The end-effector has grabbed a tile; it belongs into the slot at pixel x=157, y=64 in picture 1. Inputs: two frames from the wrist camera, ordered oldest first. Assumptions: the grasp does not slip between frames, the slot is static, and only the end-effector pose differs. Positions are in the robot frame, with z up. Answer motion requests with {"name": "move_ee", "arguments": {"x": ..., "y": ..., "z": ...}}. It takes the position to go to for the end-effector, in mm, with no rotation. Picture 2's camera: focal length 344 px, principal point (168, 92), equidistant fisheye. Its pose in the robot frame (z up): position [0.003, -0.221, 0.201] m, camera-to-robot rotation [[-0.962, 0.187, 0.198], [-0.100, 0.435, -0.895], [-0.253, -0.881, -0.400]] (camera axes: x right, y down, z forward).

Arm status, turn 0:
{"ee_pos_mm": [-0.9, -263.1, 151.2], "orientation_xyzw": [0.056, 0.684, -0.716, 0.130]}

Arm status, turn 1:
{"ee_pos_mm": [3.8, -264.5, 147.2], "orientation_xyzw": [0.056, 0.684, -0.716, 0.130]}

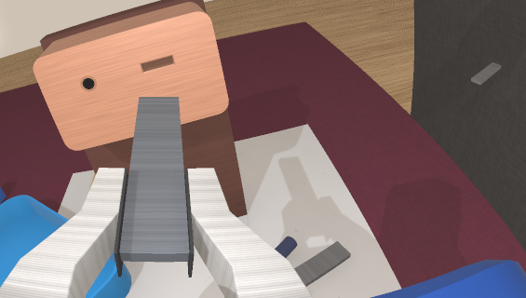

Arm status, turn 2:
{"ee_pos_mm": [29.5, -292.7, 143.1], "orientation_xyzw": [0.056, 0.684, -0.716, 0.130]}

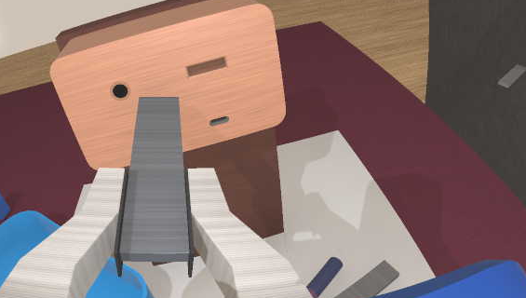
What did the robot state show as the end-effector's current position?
[29.5, -292.7, 143.1]
